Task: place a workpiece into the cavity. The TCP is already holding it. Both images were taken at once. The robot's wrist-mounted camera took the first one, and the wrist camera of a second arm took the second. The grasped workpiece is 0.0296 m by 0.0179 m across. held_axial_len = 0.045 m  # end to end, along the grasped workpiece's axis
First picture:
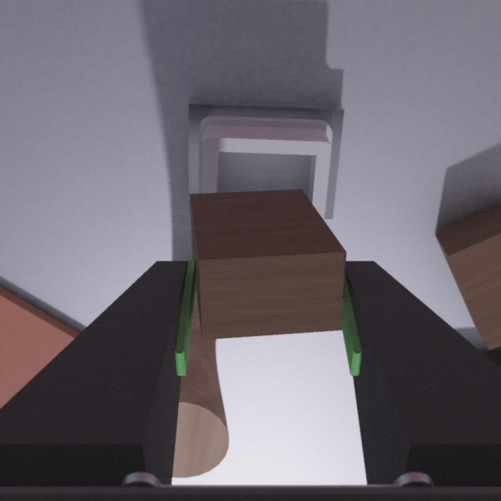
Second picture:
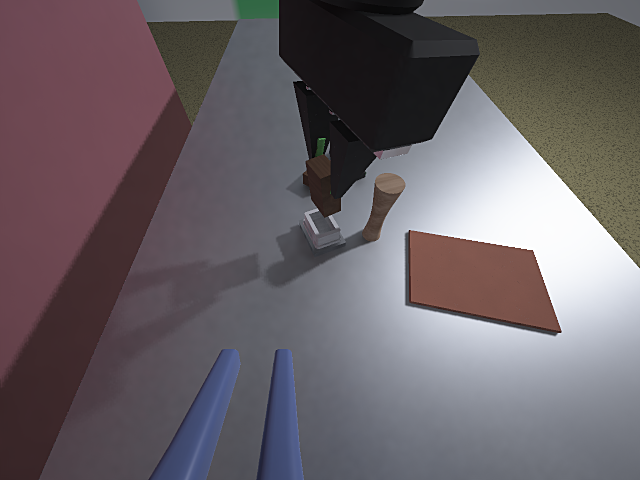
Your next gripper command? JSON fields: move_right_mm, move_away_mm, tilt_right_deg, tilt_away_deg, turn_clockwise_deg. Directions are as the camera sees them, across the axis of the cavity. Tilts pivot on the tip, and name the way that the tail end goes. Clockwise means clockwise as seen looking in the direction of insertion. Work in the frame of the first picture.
{"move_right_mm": 5.8, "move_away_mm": 0.6, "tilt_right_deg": -7, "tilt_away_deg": 4, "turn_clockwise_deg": 2}
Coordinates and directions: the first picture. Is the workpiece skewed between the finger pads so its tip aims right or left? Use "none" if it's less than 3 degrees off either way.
left
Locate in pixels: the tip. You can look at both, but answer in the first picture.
(246, 223)
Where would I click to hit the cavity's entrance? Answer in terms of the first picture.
(265, 182)
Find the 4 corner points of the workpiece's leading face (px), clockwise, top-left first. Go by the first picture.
(189, 193), (301, 189), (300, 251), (192, 257)
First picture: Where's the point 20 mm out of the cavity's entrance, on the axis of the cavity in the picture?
(266, 207)
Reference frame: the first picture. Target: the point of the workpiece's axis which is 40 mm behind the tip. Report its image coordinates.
(269, 286)
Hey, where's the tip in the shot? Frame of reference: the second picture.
(325, 205)
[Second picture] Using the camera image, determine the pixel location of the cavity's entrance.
(322, 221)
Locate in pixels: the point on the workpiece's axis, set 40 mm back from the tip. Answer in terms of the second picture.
(322, 170)
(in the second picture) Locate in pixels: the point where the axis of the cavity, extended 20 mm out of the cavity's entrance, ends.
(322, 209)
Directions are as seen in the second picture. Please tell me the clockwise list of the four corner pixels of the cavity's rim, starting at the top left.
(308, 214), (324, 209), (335, 229), (319, 234)
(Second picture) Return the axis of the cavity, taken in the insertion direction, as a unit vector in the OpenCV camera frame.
[0.01, 0.54, 0.84]
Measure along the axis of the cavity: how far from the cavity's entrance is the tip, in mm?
33 mm
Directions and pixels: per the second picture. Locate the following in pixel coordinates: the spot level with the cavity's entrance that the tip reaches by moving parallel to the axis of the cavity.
(324, 225)
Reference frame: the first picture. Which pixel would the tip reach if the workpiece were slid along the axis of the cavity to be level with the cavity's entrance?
(246, 181)
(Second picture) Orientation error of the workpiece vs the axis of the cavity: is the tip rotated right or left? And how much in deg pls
right, 7 degrees
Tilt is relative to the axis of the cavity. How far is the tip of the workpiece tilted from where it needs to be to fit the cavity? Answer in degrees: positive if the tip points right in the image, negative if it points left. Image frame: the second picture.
+7°
